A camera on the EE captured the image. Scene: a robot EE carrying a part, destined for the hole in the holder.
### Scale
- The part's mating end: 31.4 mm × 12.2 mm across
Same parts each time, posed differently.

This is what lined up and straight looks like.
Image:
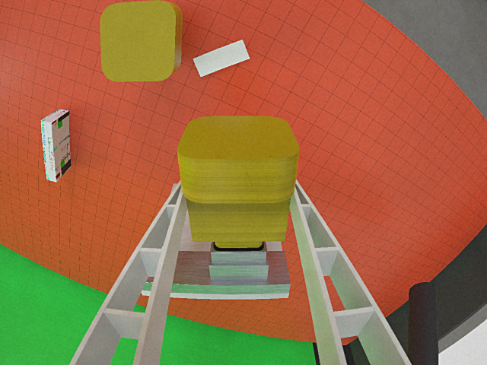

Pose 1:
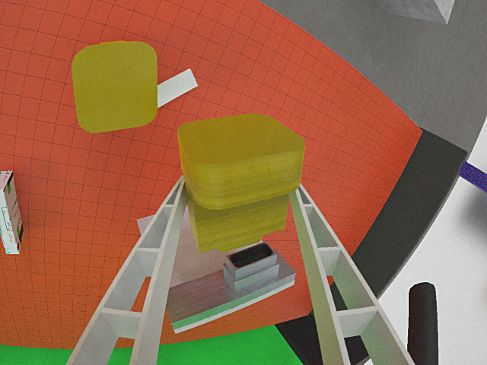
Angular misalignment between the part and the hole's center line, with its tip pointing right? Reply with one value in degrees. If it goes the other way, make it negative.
0
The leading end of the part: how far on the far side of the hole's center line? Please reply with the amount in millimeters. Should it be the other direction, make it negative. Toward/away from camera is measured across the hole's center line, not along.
-14.1
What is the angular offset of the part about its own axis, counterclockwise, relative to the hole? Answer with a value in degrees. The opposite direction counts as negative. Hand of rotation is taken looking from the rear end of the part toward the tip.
-5
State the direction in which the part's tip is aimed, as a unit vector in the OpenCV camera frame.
[-0.01, 0.84, 0.54]

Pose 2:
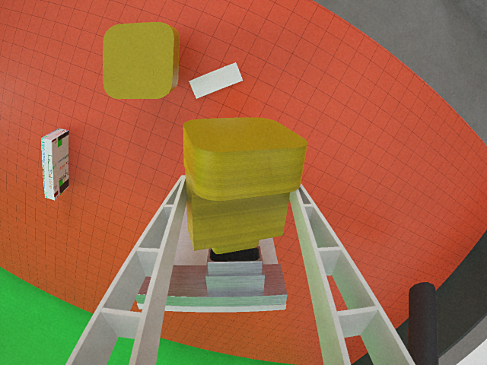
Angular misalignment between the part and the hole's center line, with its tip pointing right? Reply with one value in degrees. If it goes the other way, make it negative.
-4
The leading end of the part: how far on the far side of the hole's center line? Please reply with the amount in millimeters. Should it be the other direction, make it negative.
-2.1
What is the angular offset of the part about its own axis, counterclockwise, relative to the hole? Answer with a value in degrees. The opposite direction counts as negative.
17
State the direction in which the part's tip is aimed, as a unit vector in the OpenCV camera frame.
[-0.07, 0.89, 0.46]

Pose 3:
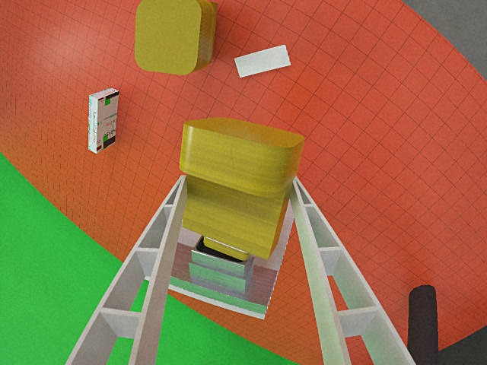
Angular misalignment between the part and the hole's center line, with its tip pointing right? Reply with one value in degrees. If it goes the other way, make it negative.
-7
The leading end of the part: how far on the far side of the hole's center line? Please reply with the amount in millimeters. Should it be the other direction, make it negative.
-2.4
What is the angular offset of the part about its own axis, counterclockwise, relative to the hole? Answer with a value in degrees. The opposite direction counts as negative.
-6
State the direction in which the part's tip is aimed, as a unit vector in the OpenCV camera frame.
[-0.17, 0.92, 0.35]

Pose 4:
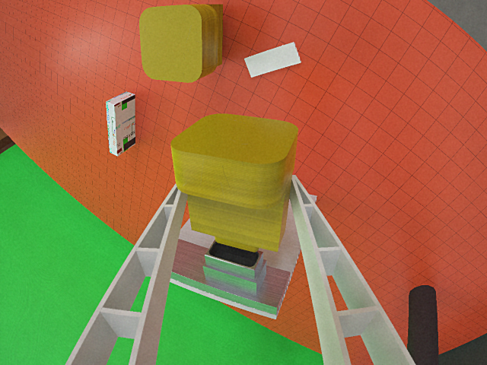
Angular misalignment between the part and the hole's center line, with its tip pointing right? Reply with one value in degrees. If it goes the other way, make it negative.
-3
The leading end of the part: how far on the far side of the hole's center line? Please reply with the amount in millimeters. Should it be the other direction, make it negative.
3.9
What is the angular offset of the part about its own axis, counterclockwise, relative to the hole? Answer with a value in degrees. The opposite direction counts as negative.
3
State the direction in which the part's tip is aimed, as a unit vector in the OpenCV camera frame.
[-0.01, 0.84, 0.54]

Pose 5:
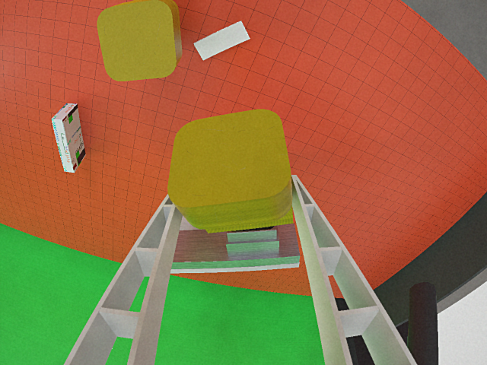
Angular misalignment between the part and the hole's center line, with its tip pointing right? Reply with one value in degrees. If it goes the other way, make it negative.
7
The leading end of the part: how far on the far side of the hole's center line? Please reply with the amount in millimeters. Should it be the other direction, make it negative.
-5.2
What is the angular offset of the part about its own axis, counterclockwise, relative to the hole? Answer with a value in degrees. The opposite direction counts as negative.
-1
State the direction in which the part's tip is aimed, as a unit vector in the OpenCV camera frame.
[0.18, 0.55, 0.82]
